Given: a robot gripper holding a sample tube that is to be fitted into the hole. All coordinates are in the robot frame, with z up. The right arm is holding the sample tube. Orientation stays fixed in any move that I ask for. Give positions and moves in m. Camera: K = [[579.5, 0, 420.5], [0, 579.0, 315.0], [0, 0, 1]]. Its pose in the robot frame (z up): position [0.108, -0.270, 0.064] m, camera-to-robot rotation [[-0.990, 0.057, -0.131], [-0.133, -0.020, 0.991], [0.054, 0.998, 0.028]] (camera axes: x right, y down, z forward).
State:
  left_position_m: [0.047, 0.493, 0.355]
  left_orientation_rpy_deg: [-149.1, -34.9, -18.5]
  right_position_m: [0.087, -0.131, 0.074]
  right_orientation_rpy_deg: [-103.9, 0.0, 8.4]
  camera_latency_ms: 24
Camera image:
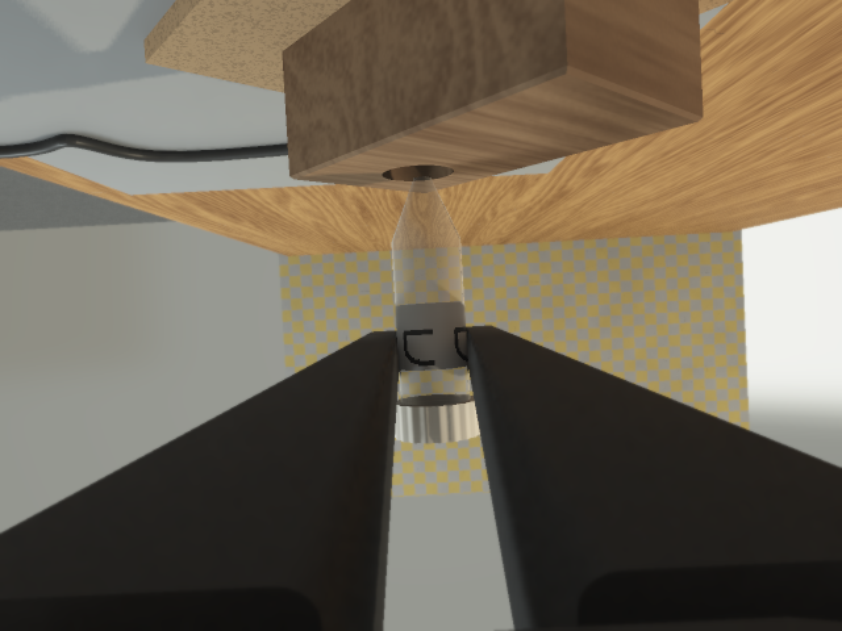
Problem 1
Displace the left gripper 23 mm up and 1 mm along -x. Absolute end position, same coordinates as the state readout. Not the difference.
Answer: [0.046, 0.493, 0.378]
